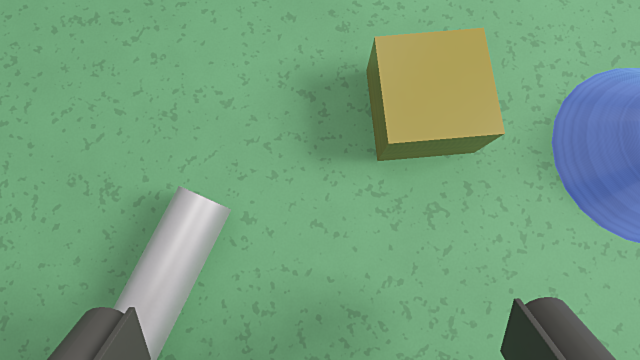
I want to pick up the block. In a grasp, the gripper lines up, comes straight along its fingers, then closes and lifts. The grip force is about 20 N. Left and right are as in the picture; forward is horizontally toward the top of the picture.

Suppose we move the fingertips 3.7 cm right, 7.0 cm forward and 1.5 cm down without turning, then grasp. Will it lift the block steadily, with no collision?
Yes

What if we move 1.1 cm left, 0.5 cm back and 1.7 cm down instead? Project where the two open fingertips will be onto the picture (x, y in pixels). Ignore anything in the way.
(136, 335) and (443, 328)

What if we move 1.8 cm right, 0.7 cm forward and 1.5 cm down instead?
(229, 297) and (537, 290)

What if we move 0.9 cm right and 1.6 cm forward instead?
(181, 272) and (531, 264)
